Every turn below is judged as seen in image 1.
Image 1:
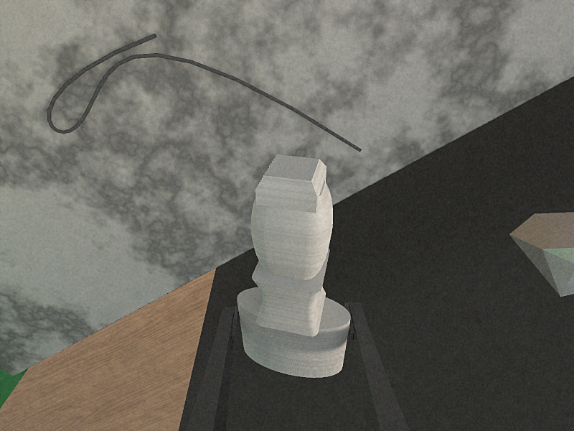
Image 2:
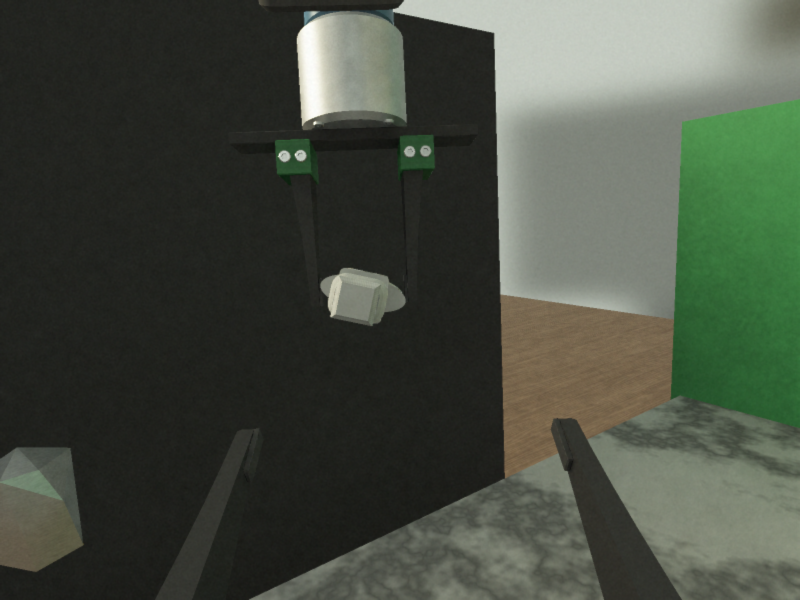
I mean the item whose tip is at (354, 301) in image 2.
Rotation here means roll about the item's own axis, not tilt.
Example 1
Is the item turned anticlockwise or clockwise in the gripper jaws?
Clockwise
